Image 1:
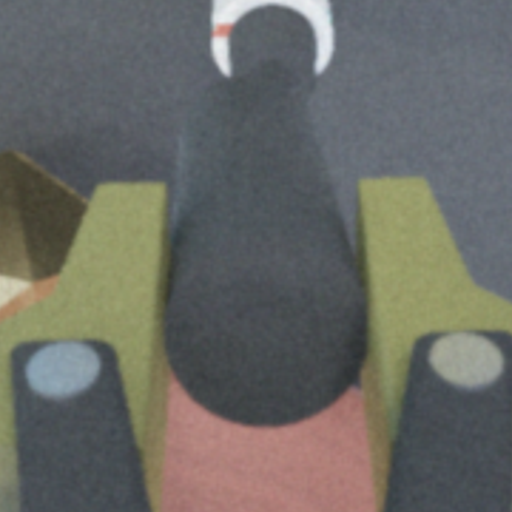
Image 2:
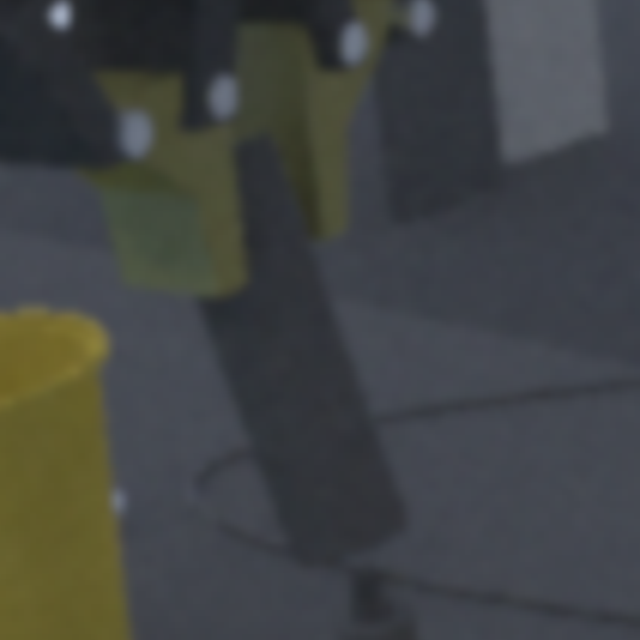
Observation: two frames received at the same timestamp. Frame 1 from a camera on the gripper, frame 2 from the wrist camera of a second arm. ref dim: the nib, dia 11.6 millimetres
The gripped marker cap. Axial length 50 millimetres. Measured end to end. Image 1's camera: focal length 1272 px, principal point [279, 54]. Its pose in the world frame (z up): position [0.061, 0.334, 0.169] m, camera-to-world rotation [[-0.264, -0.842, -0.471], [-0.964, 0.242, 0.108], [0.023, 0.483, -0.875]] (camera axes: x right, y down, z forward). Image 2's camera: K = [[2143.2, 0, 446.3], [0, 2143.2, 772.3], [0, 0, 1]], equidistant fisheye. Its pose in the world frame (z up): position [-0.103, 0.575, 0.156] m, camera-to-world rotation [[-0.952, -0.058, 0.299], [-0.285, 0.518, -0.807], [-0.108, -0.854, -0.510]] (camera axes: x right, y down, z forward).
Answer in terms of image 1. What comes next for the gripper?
Swing the gripped marker cap's back end 16 degrees further from the camera, pivoting on its leading end. Shift the gripped marker cap 3 mm to the right and 1 mm nearer to the camera. Then guide it straight on.
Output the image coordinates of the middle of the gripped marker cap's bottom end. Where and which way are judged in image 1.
[248, 139]
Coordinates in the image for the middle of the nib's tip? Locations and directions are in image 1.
[275, 106]
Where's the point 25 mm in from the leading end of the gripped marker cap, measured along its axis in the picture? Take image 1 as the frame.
[256, 216]
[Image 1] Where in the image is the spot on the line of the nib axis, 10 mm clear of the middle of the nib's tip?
[276, 154]
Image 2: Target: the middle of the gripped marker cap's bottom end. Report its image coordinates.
[352, 542]
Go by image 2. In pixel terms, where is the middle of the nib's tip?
[365, 571]
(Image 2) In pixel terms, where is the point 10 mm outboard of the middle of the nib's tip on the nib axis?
[355, 498]
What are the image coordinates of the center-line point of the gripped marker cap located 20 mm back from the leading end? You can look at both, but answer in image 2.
[296, 389]
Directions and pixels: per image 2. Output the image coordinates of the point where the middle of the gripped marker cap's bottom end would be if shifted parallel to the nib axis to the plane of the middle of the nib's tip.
[358, 582]
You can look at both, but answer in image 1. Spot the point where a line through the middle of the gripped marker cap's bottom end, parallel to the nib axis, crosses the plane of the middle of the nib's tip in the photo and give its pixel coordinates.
[248, 113]
